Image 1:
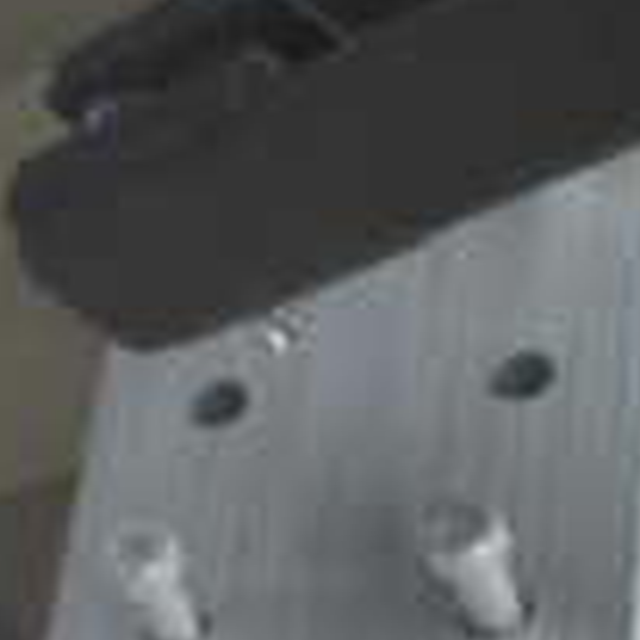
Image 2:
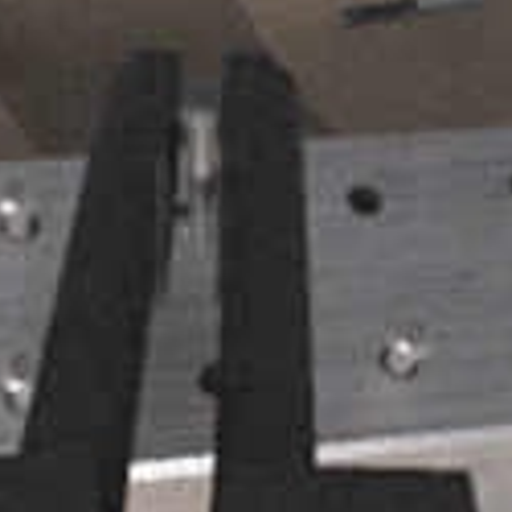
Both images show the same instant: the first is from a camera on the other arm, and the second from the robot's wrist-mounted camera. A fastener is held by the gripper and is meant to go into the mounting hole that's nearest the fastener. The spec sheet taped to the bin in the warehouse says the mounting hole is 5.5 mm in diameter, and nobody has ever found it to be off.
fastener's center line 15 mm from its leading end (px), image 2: [201, 166]
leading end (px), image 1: [286, 336]

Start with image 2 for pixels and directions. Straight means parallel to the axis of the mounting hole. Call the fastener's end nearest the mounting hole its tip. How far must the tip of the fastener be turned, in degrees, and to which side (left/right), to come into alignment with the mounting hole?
5 degrees, left

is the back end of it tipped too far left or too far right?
left
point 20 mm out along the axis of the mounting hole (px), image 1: [139, 241]
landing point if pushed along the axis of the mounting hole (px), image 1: [315, 400]
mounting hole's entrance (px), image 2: [195, 212]
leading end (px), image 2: [201, 239]

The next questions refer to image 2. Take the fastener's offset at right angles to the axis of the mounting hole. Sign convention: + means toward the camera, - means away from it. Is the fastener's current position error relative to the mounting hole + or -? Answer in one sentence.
The error is +.

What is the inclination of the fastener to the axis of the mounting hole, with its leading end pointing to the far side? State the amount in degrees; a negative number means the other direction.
-9

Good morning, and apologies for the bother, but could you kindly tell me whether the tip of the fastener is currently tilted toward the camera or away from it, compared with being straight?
Toward
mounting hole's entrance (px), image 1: [217, 403]

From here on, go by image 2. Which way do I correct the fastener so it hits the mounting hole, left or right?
left
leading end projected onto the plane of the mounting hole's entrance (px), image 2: [198, 265]

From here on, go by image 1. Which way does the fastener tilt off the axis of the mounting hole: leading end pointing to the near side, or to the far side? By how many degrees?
Unclear from this view: probably between 9° to the near side and 33° to the far side. A closer look or another angle would help.
